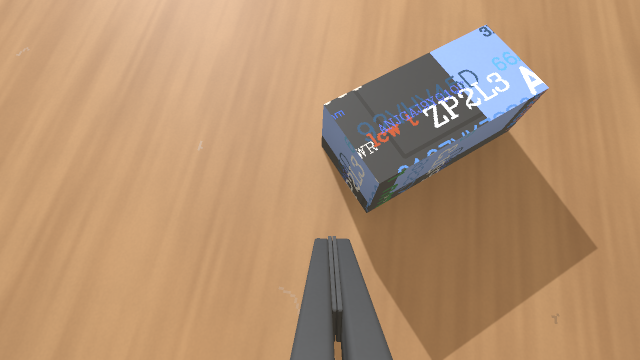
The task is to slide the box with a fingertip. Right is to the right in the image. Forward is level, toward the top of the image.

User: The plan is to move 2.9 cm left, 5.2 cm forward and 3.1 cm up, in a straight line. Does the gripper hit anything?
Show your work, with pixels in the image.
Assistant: Path of the gripper's tip: [331, 249] to [223, 27]
Height above the table: 0.8 cm to 3.9 cm
Nothing is in the way.
Answer: No.

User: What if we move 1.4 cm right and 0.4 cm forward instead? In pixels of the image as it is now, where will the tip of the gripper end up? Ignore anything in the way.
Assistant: [380, 236]

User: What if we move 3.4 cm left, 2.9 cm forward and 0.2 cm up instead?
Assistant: [219, 155]
